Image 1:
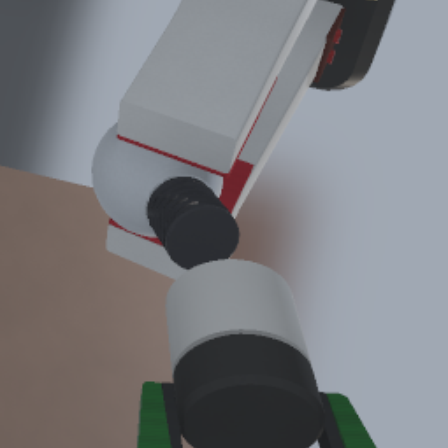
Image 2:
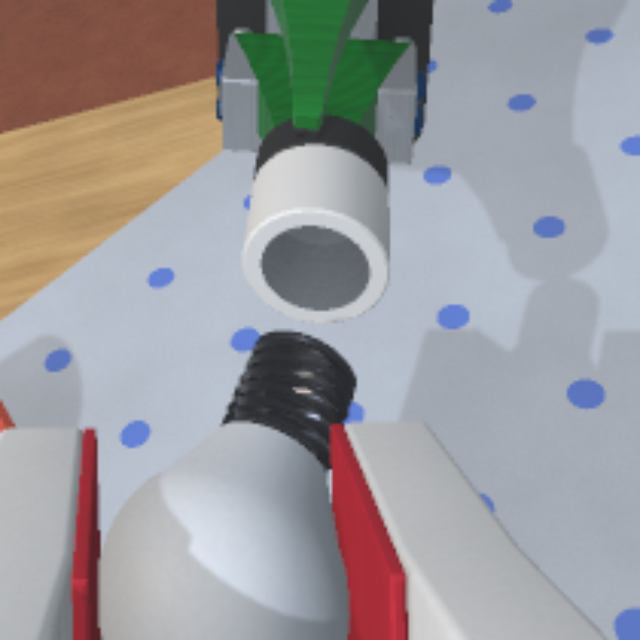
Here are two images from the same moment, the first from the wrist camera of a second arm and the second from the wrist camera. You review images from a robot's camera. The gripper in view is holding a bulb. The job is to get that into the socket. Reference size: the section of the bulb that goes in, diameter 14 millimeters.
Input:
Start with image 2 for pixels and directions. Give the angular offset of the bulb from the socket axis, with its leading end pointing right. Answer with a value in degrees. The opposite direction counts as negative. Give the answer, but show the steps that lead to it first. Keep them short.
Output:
Leading end at [305, 364]
30 mm back along its center line: [223, 587]
If it were straight, that would be at [290, 574]
The difference has a component of 67.6 px left
At about 9.44 px/mm, that's 67.6 / 9.44 = 7.2 mm
Its tail end leans asin(7.2 / 30) = 14° that way, so its leading end points right
Answer: 14

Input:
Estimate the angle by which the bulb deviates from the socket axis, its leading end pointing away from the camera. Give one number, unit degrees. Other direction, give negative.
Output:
-12

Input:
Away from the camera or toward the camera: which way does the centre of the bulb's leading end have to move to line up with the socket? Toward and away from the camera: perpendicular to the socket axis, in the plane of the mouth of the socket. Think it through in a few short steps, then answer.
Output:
Image 2: leading end at [305, 364], socket at [315, 268]
Image 1: leading end at [203, 240], socket at [228, 302]
Let g be the gap along the axis, d the offset away from image 2's camera, and s the offset to the right in image 2
s ≈ -0.4 mm
In image 2 it looks 11.8 mm out along the axis: 0.65 g + 0.76 d = 11.8
In image 1 it looks -2.2 mm across the axis (right is positive): -0.97 d + 0.23 s = -2.2
Solving: g = 15.6 mm, d = 2.2 mm
Answer: Toward

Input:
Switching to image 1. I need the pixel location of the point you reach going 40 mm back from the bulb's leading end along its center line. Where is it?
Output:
[144, 156]

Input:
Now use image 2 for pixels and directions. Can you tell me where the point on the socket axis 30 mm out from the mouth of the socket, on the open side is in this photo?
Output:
[303, 443]

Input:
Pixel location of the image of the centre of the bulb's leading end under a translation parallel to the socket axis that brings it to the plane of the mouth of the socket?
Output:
[311, 281]

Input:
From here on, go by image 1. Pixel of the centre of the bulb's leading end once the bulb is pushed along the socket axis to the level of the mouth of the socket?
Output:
[213, 303]

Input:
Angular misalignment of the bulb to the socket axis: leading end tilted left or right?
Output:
Right

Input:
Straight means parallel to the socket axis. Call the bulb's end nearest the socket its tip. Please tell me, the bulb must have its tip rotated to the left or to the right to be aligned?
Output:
To the left.
